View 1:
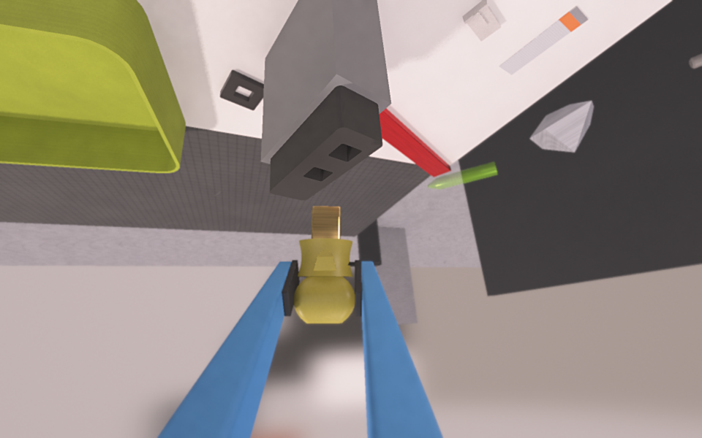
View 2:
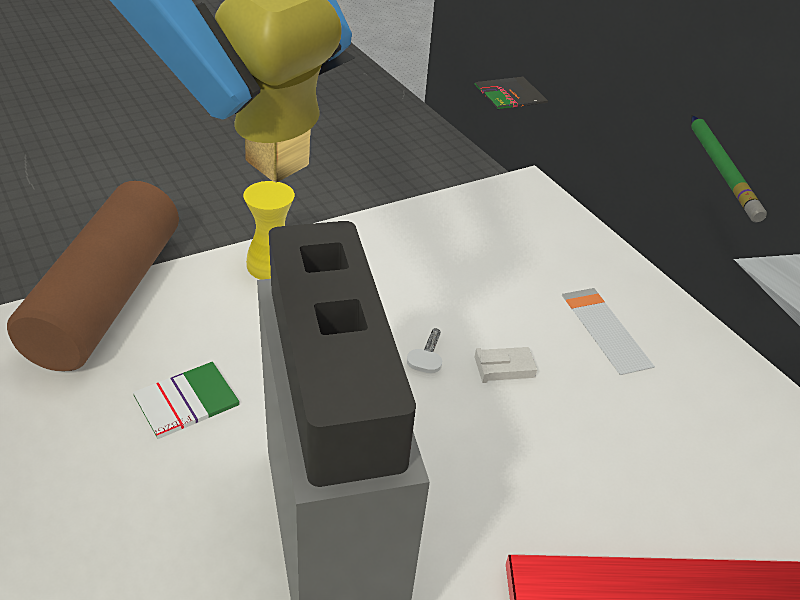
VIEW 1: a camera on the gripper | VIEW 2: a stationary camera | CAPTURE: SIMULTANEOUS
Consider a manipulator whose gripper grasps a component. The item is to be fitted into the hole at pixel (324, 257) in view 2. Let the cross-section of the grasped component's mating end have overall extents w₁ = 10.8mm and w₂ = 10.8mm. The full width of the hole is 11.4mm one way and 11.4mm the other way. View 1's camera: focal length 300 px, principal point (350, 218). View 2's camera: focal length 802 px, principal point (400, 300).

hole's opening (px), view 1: (345, 153)
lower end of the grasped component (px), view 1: (326, 209)
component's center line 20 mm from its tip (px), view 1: (325, 260)
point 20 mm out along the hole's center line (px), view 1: (347, 193)
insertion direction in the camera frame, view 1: [-0.07, -0.94, 0.34]
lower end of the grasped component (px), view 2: (277, 162)
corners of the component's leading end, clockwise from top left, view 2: (245, 160), (279, 143), (308, 164), (275, 183)
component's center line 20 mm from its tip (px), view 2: (277, 89)
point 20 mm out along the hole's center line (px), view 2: (324, 193)
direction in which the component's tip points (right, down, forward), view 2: [-0.12, 0.66, 0.75]
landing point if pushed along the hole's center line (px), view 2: (281, 261)
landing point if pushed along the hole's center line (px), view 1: (323, 145)

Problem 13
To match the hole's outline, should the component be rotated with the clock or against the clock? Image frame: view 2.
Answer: with

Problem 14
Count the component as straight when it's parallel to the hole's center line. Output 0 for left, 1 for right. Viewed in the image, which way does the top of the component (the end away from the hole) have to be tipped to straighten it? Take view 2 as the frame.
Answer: 0

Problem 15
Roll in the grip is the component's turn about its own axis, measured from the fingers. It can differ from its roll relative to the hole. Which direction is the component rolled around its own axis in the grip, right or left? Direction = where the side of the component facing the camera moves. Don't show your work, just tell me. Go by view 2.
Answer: left

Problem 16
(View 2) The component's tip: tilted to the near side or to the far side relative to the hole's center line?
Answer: far side

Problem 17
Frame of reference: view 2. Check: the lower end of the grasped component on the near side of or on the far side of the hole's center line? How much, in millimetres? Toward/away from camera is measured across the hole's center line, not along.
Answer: 1.7 mm to the near side

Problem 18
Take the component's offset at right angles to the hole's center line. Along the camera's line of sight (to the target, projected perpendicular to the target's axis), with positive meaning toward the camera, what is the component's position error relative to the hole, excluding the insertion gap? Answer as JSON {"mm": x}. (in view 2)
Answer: {"mm": 1.7}
